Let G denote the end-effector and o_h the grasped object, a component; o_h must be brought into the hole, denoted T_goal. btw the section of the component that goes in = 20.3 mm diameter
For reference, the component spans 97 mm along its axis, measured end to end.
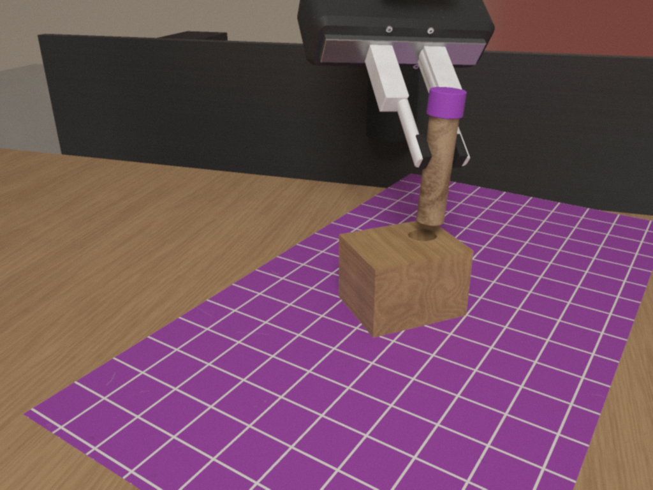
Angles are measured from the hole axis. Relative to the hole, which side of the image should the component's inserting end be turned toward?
Right
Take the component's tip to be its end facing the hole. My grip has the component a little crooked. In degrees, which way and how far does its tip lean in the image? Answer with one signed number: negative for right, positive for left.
3.3°
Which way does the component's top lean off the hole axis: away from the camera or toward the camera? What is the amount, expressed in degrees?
Away, 1.1 degrees
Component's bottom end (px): [429, 222]
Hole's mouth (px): [422, 234]
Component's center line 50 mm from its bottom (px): [438, 157]
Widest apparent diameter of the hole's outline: 28 px
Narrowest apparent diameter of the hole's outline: 11 px
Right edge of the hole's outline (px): [436, 235]
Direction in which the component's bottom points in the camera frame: [-0.05, 0.90, 0.43]
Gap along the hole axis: 1.1 cm
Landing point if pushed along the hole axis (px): [428, 235]
